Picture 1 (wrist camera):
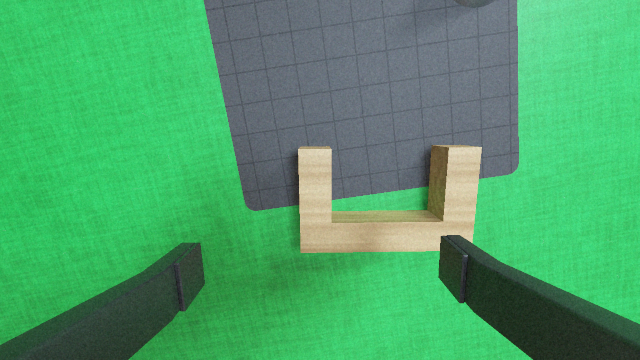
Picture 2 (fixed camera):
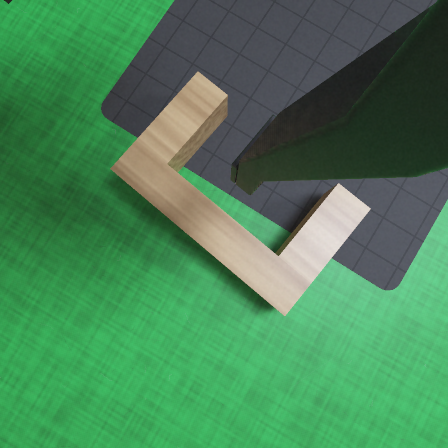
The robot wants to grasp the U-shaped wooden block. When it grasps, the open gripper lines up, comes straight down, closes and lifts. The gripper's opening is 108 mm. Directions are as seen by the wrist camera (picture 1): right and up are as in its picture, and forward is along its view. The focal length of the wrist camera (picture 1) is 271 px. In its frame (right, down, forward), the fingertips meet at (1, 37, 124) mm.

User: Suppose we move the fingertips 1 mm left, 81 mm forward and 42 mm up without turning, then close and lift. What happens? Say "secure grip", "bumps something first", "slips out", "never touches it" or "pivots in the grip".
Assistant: secure grip

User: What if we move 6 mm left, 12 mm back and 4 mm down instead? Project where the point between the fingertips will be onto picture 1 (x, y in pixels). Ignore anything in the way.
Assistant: (307, 279)

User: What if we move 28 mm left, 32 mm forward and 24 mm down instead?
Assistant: (272, 286)

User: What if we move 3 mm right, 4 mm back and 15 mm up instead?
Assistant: (328, 228)
